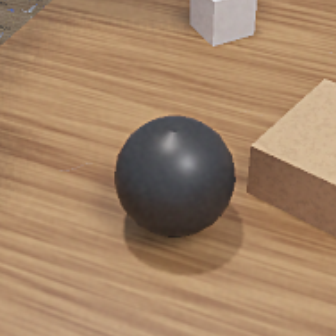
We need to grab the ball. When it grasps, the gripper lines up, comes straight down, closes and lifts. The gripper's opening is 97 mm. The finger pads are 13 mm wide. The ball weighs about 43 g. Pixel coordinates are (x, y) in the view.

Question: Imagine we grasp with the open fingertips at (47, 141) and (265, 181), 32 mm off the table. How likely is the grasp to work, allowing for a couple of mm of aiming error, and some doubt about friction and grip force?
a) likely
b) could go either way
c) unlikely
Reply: b
